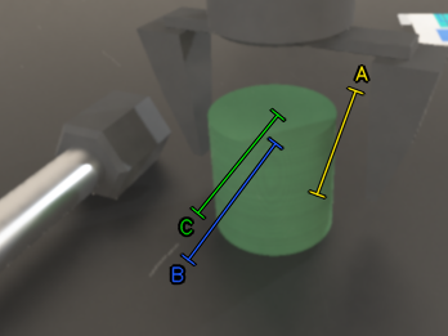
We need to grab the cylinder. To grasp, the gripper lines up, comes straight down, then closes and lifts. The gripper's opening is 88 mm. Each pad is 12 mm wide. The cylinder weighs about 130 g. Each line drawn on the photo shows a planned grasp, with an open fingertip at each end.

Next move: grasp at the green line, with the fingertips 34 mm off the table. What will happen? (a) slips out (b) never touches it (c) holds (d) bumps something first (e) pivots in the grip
c
